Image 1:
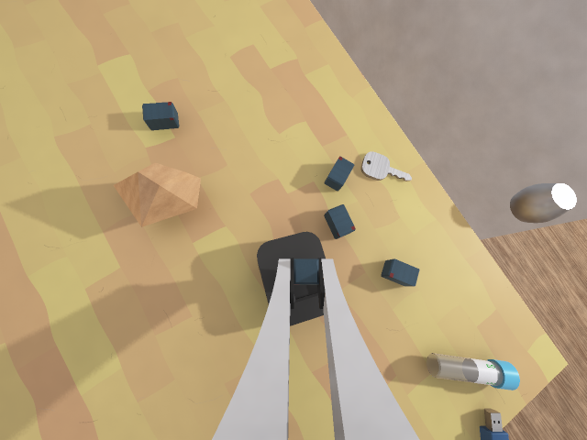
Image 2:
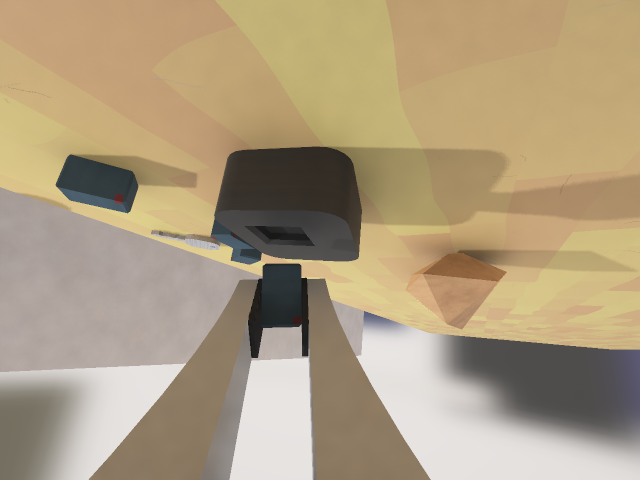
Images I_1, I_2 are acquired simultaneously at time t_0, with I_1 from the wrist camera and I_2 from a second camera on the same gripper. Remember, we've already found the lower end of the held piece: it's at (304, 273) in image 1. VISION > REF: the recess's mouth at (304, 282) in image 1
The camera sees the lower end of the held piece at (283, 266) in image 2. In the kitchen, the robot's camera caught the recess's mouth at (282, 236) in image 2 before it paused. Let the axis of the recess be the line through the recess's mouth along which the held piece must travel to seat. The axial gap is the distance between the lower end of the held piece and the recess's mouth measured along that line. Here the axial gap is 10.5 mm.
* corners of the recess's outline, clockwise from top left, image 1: (288, 273), (313, 266), (321, 292), (296, 299)
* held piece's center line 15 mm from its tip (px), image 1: (305, 272)
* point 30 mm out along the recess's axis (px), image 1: (313, 282)
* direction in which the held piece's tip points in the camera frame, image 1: [0.00, 0.24, 0.97]
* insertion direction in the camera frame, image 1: [-0.13, 0.22, 0.97]
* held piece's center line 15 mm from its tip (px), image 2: (282, 305)
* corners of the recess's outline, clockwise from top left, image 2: (250, 227), (297, 228), (310, 244), (269, 243)
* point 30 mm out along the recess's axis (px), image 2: (269, 316)
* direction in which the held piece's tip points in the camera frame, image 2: [-0.02, -0.96, 0.27]
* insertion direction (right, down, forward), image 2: [0.10, -0.95, 0.29]
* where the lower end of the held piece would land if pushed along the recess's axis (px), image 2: (287, 241)
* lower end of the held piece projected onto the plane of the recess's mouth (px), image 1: (302, 274)

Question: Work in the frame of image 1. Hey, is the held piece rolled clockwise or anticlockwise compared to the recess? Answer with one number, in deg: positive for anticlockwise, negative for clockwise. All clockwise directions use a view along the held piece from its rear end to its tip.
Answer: -16.2

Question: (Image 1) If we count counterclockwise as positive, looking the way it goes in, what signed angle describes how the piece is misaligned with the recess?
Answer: -16.2°

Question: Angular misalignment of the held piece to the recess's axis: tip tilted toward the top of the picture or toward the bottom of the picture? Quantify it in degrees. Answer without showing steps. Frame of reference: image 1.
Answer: down, 1.2°

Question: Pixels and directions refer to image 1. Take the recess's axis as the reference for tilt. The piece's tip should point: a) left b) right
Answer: a

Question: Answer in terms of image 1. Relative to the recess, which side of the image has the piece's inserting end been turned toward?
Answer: Right

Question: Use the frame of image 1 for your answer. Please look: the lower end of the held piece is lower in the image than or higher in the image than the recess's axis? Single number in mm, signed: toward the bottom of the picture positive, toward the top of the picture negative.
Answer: -5.6

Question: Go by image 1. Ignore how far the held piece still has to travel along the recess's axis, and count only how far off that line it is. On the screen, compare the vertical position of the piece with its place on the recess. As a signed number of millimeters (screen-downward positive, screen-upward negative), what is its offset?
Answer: -5.6 mm

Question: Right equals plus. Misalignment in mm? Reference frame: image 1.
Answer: -1.7 mm
